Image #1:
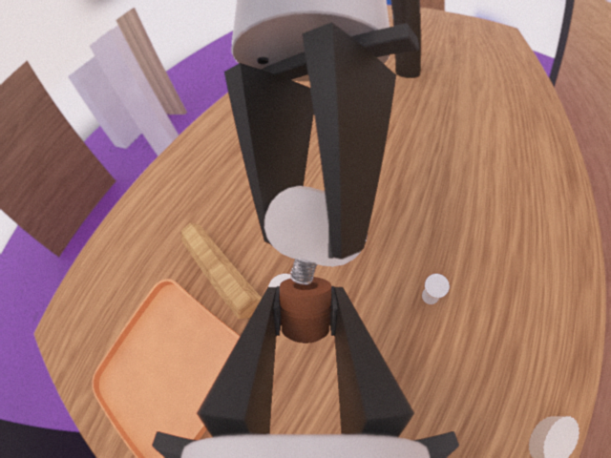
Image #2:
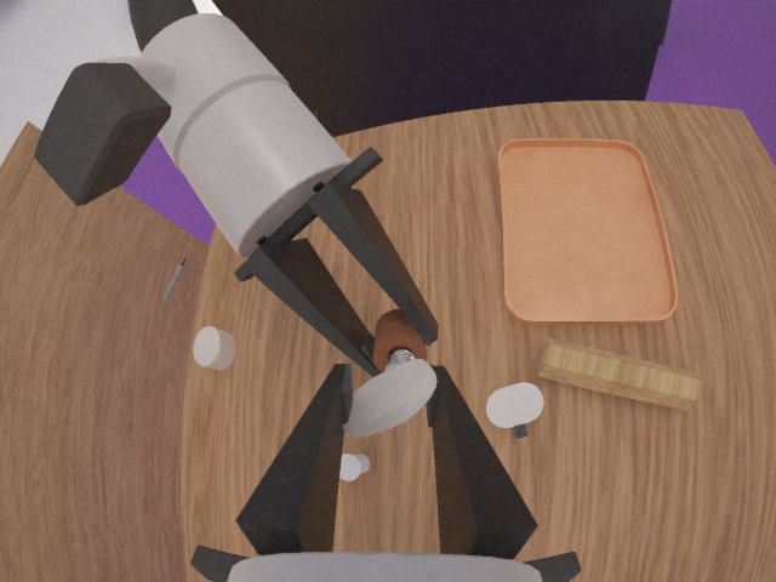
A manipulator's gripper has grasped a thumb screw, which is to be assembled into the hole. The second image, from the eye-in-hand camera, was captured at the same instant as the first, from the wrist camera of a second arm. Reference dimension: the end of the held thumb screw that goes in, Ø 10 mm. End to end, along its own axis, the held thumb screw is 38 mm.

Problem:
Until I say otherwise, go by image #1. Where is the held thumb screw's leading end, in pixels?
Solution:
(300, 278)

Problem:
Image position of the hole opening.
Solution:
(305, 285)

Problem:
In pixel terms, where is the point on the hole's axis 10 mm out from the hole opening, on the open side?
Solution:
(305, 263)

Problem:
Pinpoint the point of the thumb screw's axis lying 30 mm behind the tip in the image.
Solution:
(320, 213)

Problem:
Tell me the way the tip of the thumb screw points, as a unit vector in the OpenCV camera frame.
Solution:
[-0.26, 0.91, 0.32]

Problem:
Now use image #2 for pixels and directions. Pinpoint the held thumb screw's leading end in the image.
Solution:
(404, 359)

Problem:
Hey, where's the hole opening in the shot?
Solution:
(400, 357)

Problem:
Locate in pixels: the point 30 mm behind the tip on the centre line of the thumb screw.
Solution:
(379, 410)

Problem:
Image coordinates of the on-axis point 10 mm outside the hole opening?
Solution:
(400, 371)

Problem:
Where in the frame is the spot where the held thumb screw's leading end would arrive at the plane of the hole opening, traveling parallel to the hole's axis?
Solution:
(404, 354)

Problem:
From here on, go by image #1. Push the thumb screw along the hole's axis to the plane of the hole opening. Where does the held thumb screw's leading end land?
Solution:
(300, 285)

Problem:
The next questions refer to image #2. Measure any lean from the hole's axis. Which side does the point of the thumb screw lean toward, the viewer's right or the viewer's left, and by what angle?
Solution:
The viewer's right, 18°

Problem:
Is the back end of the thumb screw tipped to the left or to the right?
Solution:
left

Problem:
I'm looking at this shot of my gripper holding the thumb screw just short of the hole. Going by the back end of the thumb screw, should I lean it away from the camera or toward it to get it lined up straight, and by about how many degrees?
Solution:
Toward the camera, 2°

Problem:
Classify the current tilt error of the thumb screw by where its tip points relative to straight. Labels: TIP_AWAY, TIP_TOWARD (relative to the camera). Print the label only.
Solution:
TIP_TOWARD

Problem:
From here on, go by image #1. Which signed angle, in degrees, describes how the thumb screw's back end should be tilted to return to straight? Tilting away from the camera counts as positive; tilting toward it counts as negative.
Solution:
+10°

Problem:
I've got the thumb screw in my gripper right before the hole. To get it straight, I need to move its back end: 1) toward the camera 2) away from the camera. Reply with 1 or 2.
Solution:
2
